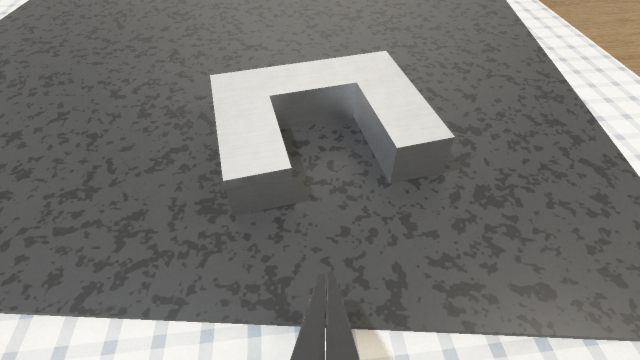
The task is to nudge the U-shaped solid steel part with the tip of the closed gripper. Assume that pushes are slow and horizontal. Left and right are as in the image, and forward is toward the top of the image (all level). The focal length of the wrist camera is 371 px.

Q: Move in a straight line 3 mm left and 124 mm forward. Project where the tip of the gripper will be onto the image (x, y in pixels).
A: (318, 85)

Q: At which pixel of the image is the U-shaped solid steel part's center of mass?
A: (317, 114)

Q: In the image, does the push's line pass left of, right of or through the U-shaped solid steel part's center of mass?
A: Through it

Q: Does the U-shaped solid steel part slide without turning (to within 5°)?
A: Yes.
